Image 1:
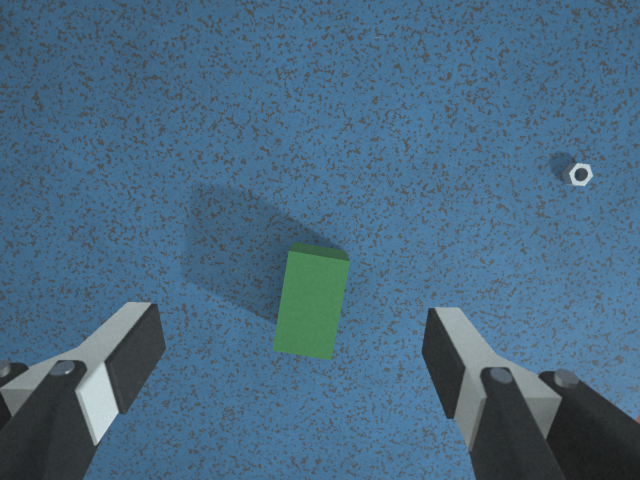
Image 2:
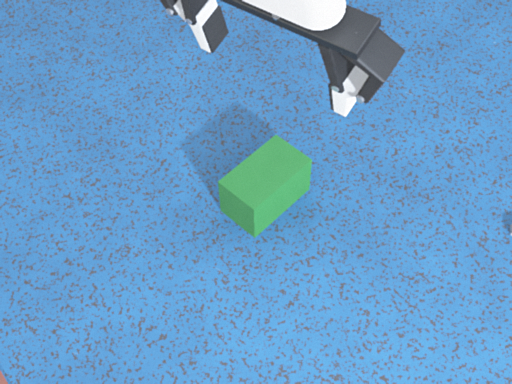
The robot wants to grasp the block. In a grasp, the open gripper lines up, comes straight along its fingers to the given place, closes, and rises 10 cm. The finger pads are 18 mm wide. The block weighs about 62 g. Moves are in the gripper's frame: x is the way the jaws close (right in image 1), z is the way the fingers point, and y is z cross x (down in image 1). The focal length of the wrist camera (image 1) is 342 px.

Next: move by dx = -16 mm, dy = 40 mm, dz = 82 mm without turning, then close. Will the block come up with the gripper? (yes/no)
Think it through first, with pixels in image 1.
Open fingertips: (205, 295) and (349, 297)
Their height above the table: 22 mm
Way in: clear.
The fingers overlap it by 16 mm from their tips.
Width at the pads: 33 mm
Once gripped, the pads press on it head-on.
Weight: about 62 g
Center of mass: (311, 297)
The pads can hold that.
Answer: yes

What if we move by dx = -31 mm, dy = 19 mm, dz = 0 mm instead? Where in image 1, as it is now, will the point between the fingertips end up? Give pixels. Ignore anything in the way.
(206, 371)

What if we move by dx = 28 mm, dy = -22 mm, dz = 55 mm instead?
(364, 213)

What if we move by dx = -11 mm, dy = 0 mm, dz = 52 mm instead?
(279, 258)

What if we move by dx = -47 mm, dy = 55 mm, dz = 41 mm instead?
(207, 366)

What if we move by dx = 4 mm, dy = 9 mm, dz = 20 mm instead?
(308, 316)

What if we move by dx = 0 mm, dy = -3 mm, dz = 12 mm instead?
(295, 301)

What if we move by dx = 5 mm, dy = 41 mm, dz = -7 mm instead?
(306, 436)

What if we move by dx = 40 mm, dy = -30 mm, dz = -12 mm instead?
(442, 267)
